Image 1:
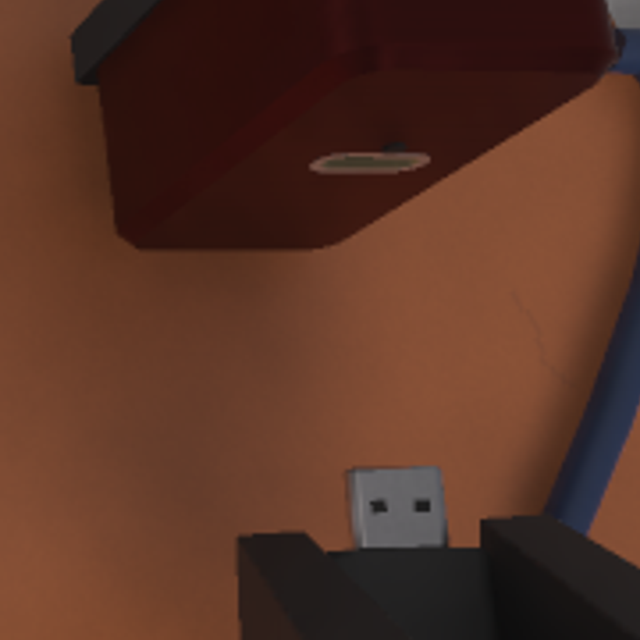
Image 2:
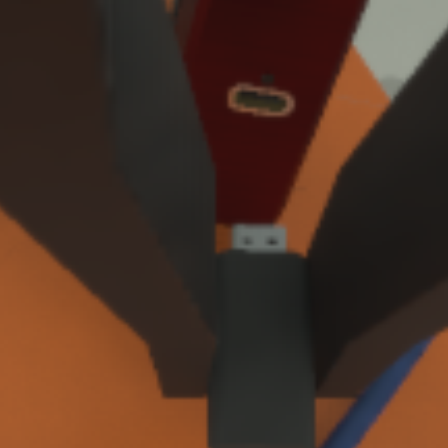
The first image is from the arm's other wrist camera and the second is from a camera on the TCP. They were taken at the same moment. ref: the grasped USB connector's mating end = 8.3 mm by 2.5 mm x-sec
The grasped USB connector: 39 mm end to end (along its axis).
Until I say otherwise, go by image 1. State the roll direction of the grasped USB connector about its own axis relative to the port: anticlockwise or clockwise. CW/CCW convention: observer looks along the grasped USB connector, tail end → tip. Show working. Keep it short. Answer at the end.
Across its tip, its midline runs from [344, 469] to [440, 467]
Matched to the port, that would run from [347, 468] to [435, 468]
So it's rolled about 12° anticlockwise
Final answer: anticlockwise
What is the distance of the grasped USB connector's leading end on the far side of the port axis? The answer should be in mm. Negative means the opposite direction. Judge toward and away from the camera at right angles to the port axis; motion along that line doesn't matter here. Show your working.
Image 1: tip at [392, 468], port at [370, 162]
Image 2: tip at [258, 230], port at [260, 101]
Let g be the gap along the axis, d the offset away from image 1's camera, and s the offset to the right in image 1
s ≈ -2.2 mm
In image 1 it looks 26.2 mm out along the axis: 0.96 g + 0.28 d = 26.2
In image 2 it looks 18.4 mm out along the axis: 0.61 g + 0.78 d - 0.13 s = 18.4
Solving: g = 26.6 mm, d = 2.4 mm
Final answer: 2.4
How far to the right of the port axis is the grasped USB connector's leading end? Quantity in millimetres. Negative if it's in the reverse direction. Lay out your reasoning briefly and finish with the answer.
Tip at [392, 468], port at [370, 162]
Gap along the axis ≈ 26.6 mm
Pushed straight in, it lands at [345, 173]
Its miss has a component of 25.6 px to the left
Scale that way ≈ 11.76 px/mm
Offset = 25.6 / 11.76 = 2.2 mm
Final answer: -2.2
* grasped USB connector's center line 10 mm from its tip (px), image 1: [404, 587]
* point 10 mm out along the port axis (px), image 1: [387, 271]
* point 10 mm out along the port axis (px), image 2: [263, 141]
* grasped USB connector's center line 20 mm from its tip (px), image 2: [260, 339]
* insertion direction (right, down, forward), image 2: [0.01, -0.79, 0.62]
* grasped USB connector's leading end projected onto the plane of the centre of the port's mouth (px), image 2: [250, 115]
